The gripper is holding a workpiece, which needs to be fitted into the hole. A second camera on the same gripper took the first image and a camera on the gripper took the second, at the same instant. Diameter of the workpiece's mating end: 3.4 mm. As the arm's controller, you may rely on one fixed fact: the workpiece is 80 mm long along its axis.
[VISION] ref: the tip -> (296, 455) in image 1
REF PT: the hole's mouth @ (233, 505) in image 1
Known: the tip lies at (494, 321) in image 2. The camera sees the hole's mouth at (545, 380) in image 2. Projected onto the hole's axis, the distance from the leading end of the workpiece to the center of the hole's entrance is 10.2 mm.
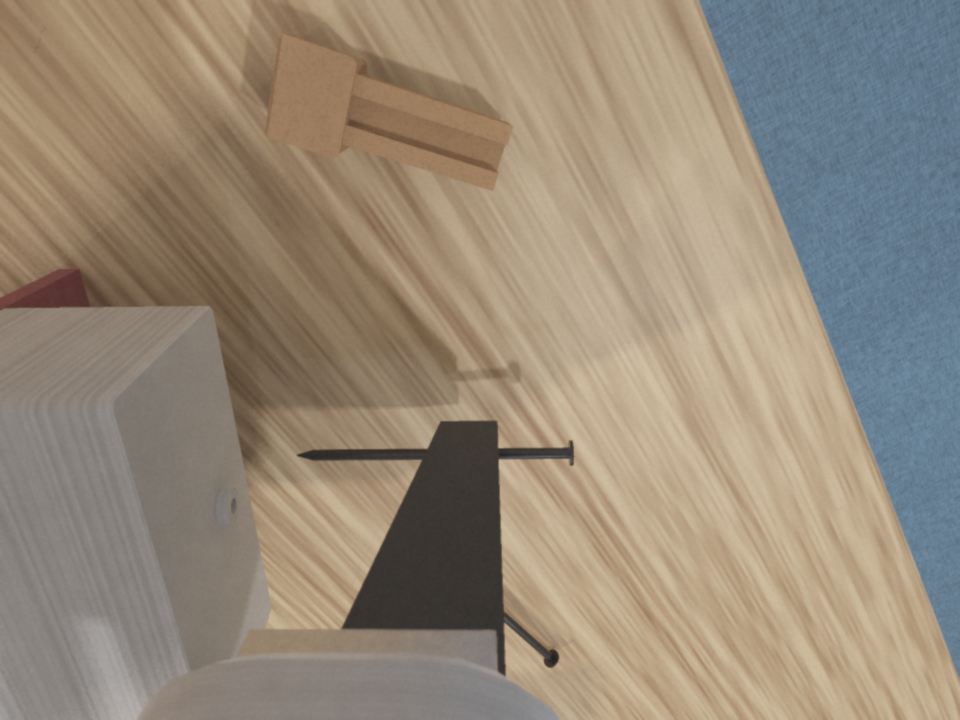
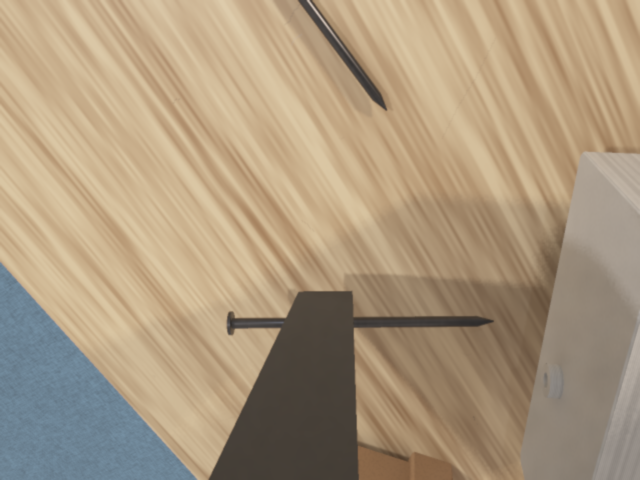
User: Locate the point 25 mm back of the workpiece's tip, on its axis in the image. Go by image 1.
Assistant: (381, 454)
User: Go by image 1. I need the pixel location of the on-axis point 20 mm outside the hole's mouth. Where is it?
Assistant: (313, 503)
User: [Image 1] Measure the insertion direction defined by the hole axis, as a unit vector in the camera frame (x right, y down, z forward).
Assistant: [-1.00, 0.02, -0.05]
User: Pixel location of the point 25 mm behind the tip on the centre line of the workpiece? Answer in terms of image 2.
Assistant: (410, 321)
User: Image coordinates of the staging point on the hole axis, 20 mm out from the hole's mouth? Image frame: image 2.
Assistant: (467, 373)
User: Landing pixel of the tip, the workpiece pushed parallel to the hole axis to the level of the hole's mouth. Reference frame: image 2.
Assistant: (529, 323)
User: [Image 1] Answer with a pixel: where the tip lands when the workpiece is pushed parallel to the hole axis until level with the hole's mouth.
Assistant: (261, 456)
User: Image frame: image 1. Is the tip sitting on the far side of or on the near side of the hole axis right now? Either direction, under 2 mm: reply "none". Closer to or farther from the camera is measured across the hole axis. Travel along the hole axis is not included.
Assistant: far side
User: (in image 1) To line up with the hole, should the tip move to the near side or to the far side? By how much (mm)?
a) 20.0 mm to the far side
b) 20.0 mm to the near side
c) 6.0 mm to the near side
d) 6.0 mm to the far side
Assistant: b
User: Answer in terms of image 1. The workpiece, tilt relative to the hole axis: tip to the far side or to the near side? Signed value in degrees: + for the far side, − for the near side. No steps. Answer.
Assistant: +5
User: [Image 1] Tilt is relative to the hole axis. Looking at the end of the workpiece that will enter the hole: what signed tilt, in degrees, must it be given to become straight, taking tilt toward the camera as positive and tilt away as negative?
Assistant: 5°
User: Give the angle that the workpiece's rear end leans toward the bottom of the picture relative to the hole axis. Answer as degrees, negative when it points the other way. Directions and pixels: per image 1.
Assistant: +1
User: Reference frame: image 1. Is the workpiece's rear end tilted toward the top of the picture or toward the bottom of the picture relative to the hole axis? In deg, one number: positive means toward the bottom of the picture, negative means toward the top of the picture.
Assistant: +1
